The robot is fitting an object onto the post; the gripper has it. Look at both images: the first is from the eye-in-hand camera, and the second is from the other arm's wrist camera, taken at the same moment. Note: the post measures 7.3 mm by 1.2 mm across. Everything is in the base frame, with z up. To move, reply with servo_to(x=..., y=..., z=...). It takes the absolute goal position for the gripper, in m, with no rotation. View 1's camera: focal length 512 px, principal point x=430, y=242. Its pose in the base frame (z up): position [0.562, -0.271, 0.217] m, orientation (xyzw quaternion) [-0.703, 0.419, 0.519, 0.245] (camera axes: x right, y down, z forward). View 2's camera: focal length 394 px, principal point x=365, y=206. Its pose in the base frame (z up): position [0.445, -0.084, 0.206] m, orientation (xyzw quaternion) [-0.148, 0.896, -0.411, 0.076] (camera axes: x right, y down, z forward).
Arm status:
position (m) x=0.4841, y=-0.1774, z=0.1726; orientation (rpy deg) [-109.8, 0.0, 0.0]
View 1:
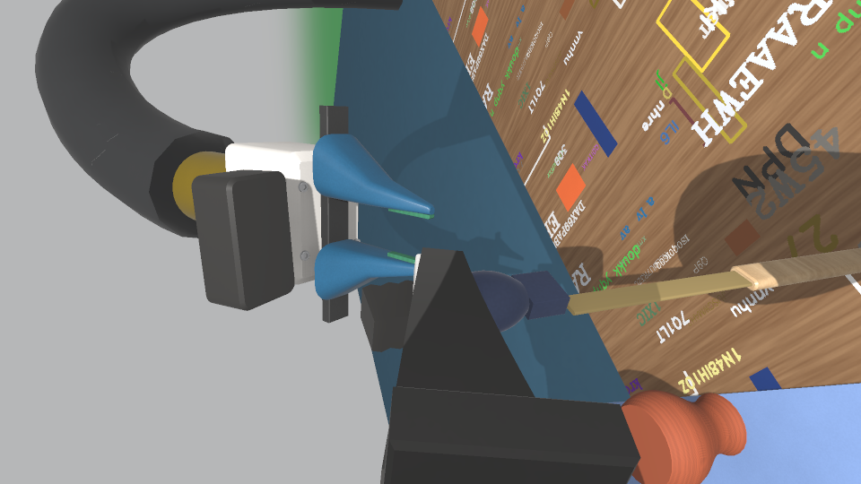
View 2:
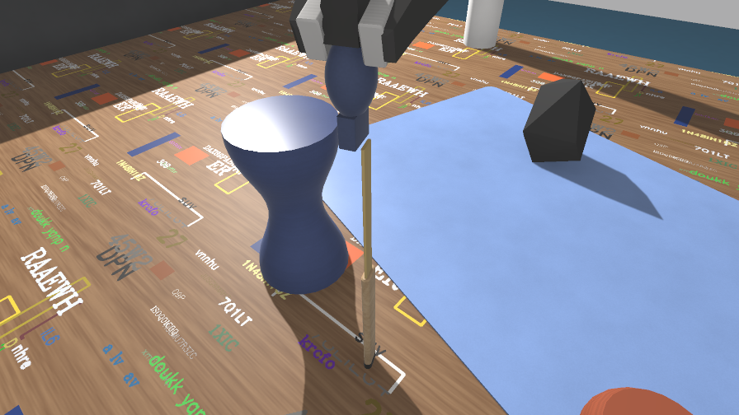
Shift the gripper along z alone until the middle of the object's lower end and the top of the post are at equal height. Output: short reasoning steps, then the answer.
Now at x=0.4841, y=-0.1774, z=0.1726
Move by x=0.0000, y=0.0000, z=-0.0023
x: 0.4841 + 0.0000 = 0.4841
y: -0.1774 + 0.0000 = -0.1774
z: 0.1726 - 0.0023 = 0.1703
Final answer: servo_to(x=0.4841, y=-0.1774, z=0.1703)
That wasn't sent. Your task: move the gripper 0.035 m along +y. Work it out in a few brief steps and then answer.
Now at x=0.4841, y=-0.1774, z=0.1726
Move by x=0.0000, y=0.0350, z=0.0000
x: 0.4841 + 0.0000 = 0.4841
y: -0.1774 + 0.0350 = -0.1424
z: 0.1726 + 0.0000 = 0.1726
Final answer: servo_to(x=0.4841, y=-0.1424, z=0.1726)
